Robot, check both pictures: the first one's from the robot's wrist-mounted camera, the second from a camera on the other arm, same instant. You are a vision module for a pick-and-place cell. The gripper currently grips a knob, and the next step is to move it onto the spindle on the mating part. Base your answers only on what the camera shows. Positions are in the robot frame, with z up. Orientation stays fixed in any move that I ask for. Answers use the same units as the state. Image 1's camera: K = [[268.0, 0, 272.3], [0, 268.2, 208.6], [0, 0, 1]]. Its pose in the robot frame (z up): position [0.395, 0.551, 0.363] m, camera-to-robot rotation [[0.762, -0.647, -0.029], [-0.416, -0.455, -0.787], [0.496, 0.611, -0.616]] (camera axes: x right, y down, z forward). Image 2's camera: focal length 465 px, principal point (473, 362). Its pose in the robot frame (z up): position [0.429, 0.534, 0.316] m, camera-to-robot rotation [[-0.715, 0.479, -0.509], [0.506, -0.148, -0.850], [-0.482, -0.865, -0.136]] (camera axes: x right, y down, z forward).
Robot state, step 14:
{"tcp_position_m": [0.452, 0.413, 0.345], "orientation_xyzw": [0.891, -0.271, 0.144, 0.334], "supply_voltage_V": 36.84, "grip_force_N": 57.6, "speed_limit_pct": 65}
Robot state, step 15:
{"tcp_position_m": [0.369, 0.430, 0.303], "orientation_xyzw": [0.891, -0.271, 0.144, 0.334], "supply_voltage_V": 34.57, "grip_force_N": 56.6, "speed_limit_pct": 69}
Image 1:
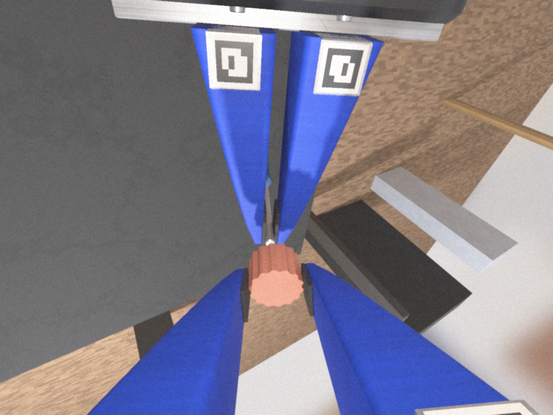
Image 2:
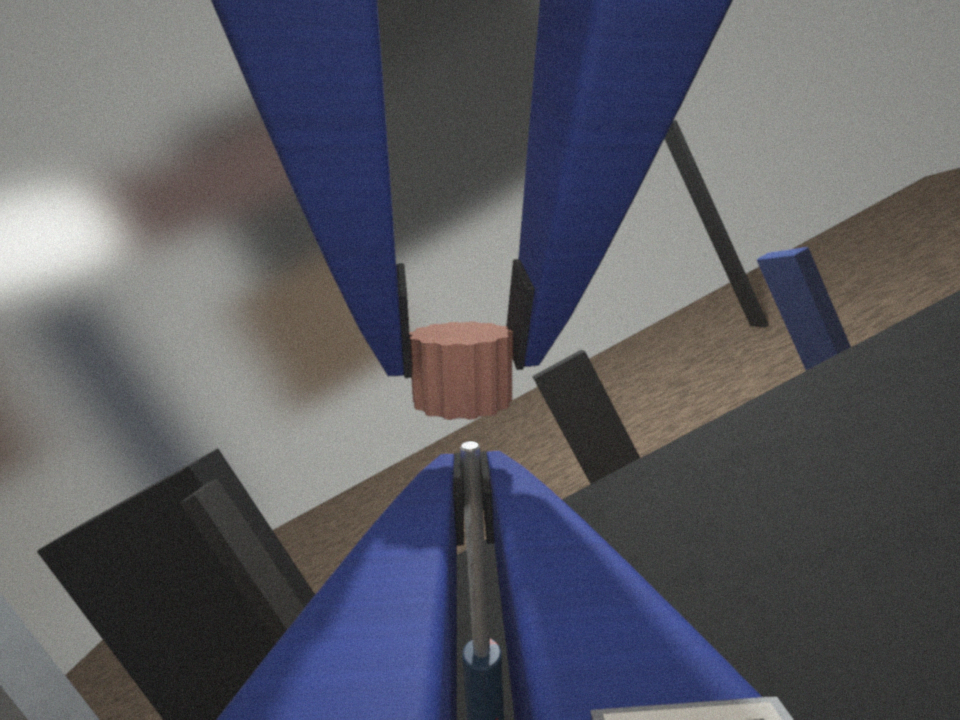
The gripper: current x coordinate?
0.369 m
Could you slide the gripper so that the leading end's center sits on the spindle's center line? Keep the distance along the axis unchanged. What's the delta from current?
[0.000, 0.001, -0.001]
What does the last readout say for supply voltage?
34.57 V
